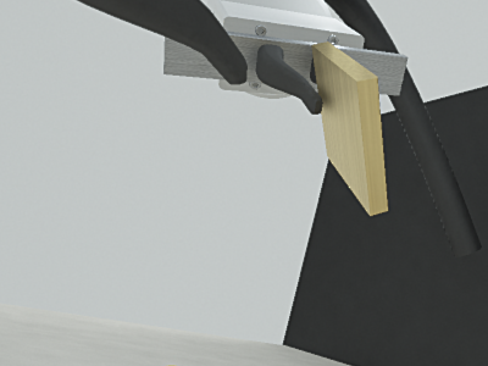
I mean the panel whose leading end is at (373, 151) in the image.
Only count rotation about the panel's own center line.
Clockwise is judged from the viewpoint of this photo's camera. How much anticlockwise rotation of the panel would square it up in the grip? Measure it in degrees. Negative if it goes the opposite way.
-16.5

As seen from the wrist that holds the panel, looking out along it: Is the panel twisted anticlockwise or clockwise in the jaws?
clockwise

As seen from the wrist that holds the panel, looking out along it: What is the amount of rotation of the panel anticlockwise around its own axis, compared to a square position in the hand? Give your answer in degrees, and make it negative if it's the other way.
-16.5
